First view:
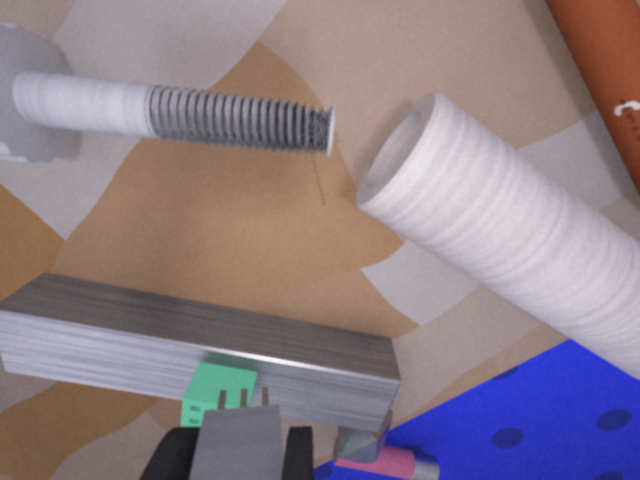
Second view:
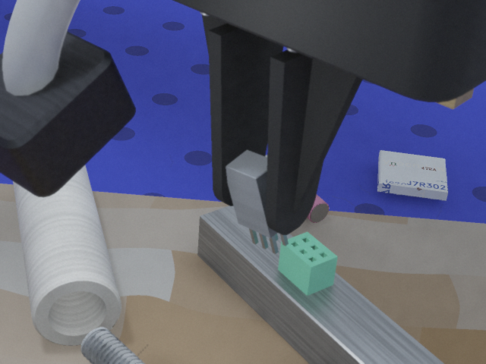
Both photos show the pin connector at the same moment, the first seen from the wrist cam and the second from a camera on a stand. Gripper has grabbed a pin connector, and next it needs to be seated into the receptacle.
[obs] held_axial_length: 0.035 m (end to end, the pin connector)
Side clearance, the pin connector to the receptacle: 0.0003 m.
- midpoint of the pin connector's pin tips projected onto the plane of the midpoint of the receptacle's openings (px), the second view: [270, 248]
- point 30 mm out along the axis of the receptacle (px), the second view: [318, 178]
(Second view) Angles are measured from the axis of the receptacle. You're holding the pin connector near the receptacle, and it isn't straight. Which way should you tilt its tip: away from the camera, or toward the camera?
toward
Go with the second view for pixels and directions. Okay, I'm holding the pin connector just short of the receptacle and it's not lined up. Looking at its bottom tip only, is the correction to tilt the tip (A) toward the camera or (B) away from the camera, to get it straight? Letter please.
A
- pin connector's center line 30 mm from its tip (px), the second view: [253, 174]
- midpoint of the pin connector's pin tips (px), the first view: [244, 399]
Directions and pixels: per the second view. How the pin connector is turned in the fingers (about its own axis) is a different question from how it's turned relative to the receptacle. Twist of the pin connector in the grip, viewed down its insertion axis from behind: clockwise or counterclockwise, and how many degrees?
Clockwise 4°
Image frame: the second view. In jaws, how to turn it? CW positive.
-4°
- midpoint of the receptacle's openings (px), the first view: [213, 419]
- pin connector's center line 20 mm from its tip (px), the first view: [240, 468]
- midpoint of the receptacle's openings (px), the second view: [309, 249]
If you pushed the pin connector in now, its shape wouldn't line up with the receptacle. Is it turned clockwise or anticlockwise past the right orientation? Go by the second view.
It's turned anticlockwise past it.
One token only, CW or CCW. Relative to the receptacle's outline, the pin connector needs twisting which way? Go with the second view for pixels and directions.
CW
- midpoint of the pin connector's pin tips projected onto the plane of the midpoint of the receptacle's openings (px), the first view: [246, 393]
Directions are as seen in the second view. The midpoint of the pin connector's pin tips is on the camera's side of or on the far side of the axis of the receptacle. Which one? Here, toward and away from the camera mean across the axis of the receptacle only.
camera's side
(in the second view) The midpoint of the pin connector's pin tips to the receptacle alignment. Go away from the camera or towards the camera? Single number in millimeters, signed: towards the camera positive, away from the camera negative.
-2
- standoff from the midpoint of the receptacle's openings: 2 mm
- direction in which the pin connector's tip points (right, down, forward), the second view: [0.21, 0.82, 0.54]
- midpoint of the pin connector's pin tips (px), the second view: [270, 243]
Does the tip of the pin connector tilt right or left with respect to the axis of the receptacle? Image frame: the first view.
left
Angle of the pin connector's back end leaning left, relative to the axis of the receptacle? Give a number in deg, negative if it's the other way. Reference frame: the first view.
-7
